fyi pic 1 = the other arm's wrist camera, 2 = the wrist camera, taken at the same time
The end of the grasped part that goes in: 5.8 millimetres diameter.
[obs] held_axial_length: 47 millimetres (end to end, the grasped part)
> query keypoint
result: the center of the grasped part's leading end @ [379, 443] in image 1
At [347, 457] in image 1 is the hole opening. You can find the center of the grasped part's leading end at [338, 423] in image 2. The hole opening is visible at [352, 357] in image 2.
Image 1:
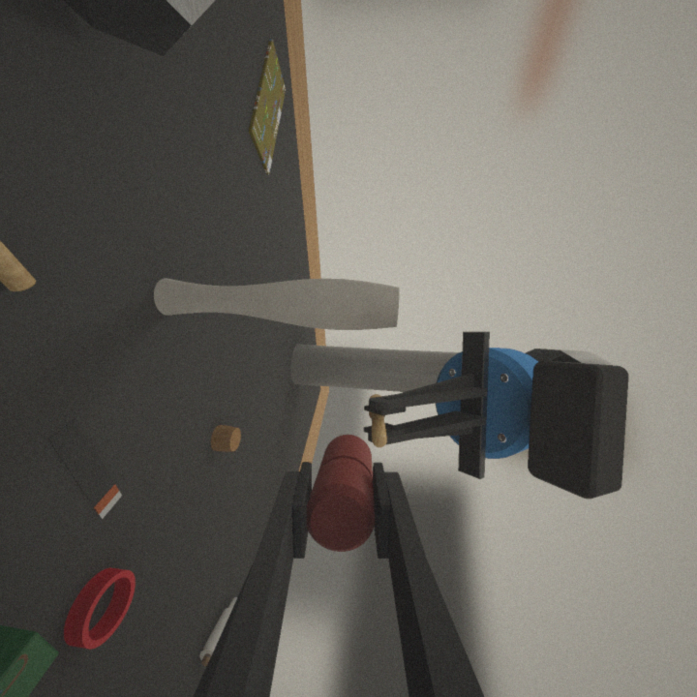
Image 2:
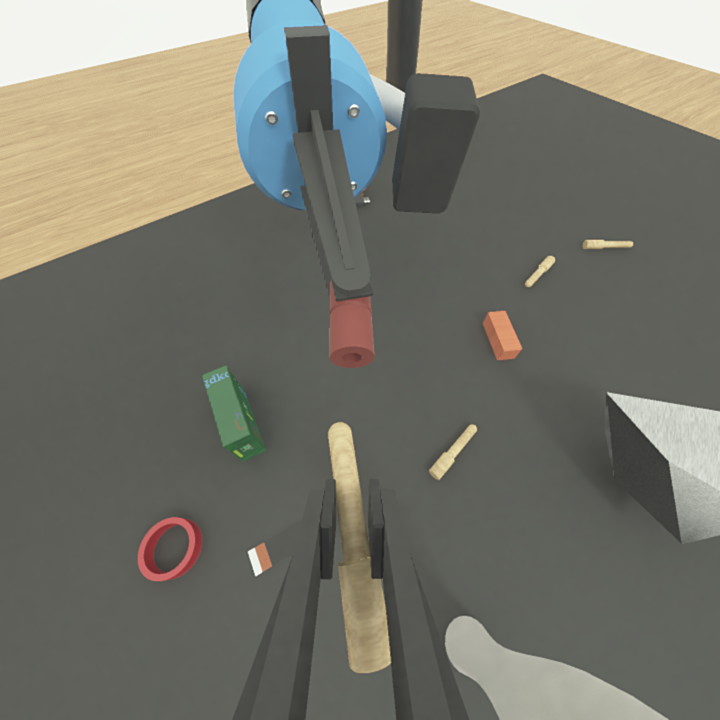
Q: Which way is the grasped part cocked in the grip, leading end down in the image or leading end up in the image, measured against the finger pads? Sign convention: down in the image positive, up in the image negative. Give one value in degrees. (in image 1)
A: +9
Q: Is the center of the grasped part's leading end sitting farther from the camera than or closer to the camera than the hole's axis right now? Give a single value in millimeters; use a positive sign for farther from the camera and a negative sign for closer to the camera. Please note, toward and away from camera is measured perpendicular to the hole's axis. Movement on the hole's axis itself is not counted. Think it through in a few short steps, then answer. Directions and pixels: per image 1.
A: Image 1: leading end at [379, 443], hole at [347, 457]
Image 2: leading end at [338, 423], hole at [352, 357]
Let g be the gap along the axis, d the offset away from image 1's camera, and s the offset to the right in image 1
s ≈ 10.7 mm
In image 1 it looks 6.8 mm out along the axis: 0.39 g - 0.91 d + 0.13 s = 6.8
In image 2 it looks 16.5 mm out along the axis: 0.88 g - 0.02 d - 0.47 s = 16.5
Solving: g = 24.6 mm, d = 4.6 mm
Answer: +4.6
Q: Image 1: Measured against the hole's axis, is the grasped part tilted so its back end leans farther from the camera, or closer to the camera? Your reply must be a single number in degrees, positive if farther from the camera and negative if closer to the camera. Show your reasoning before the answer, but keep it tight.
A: Leading end at [379, 443]
20 mm back along its center line: [378, 421]
If it were straight, that would be at [377, 427]
The difference has a component of 5.5 px closer to the camera
At about 2.2 px/mm, that's 5.5 / 2.2 = 2.5 mm
Its back end leans asin(2.5 / 20) = 7° that way, so its leading end points farther from the camera
Answer: -7
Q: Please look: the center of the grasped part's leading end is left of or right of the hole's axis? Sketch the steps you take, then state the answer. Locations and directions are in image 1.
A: Leading end at [379, 443], hole at [347, 457]
Gap along the axis ≈ 24.7 mm
Pushed straight in, it lands at [383, 473]
Its miss has a component of 35.6 px right
Scale that way ≈ 3.31 px/mm
Offset = 35.6 / 3.31 = 10.8 mm
Answer: Right
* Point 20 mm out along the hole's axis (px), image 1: [351, 435]
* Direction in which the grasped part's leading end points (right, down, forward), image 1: [-0.06, 0.18, -0.98]
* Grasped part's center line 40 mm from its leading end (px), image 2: [365, 619]
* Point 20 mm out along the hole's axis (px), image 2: [354, 418]
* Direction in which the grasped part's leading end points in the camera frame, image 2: [-0.17, -0.87, 0.46]
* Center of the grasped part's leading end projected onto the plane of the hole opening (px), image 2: [337, 340]
